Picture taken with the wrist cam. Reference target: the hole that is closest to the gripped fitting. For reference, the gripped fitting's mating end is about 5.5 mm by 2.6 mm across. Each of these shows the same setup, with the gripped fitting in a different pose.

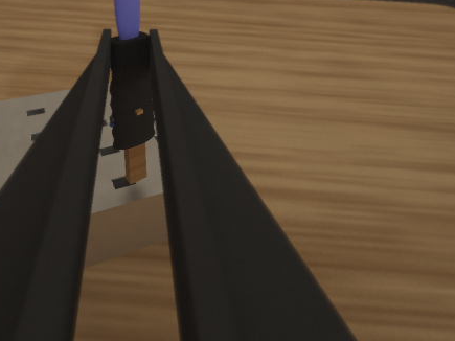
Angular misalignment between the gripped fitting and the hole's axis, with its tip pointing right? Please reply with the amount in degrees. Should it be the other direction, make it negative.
6

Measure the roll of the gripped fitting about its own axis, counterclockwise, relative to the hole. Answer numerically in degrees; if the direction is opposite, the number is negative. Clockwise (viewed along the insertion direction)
8

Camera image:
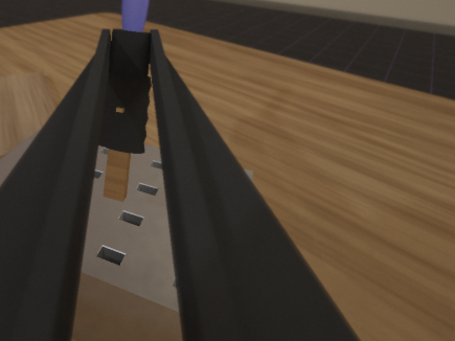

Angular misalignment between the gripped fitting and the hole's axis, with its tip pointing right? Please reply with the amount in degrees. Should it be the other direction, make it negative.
-5

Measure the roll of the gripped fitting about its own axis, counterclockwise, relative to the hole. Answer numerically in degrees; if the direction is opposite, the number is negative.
4

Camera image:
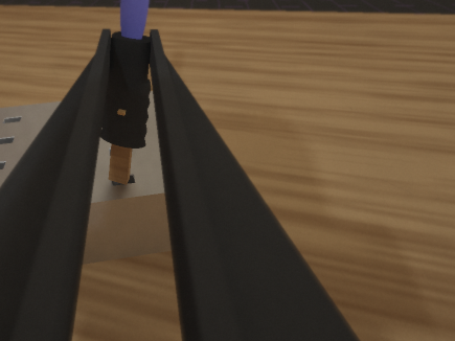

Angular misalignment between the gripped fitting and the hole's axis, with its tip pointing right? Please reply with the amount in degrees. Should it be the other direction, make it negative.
-8

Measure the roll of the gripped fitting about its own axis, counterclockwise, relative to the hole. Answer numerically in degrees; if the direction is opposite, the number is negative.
-22
